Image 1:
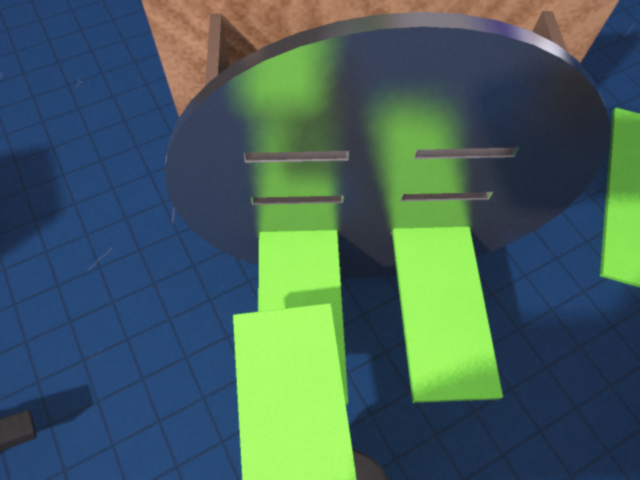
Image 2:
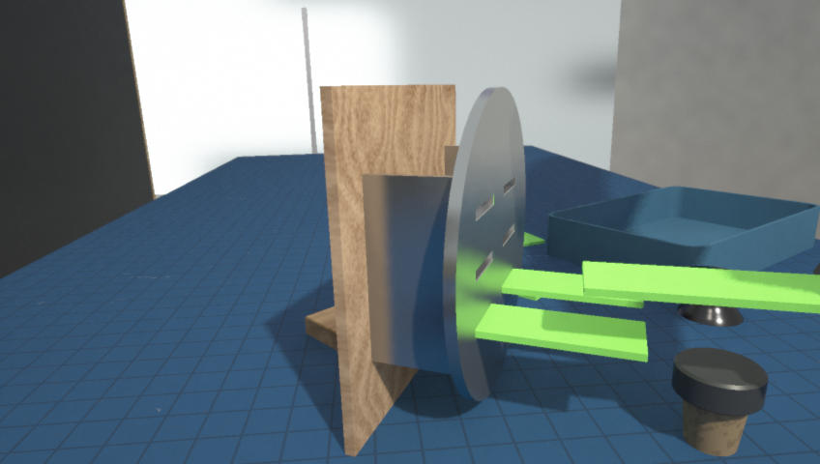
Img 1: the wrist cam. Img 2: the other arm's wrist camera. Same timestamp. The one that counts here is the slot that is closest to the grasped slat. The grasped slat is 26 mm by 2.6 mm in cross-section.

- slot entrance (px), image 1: [297, 200]
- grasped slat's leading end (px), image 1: [282, 310]
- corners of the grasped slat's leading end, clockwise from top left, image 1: [233, 314], [330, 303], [330, 306], [234, 317]
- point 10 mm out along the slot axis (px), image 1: [298, 229]
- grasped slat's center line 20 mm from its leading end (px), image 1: [290, 385]
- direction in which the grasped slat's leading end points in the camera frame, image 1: [-0.13, -0.88, 0.45]
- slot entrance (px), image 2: [485, 265]
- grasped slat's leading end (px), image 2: [582, 277]
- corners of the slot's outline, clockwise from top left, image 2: [493, 250], [493, 258], [475, 281], [475, 272]
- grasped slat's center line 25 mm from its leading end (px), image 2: [663, 282]
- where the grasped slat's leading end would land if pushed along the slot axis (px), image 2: [481, 267]
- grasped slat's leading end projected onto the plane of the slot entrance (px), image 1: [281, 199]
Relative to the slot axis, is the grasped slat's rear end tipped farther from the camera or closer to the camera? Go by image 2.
farther
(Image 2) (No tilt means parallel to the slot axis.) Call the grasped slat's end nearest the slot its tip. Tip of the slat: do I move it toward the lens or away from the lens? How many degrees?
Away from the lens, 5°
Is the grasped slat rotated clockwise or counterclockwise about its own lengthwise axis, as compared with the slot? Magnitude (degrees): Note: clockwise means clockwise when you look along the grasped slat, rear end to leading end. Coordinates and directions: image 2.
1° counterclockwise
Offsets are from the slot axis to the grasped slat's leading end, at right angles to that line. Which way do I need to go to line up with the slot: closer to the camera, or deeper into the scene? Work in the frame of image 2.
Deeper into the scene.
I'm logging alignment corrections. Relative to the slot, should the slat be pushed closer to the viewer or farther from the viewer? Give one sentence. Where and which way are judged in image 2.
It should be pushed farther from the viewer.
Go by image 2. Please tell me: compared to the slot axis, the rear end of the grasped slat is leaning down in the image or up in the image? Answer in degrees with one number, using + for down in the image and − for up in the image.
-2
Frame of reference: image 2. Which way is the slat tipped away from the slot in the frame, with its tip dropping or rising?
dropping
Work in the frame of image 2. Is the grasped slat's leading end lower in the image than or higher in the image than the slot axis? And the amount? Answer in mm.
1.1 mm lower
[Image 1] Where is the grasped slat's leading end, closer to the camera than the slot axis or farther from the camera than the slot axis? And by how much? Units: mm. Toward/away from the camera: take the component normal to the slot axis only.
0.4 mm closer
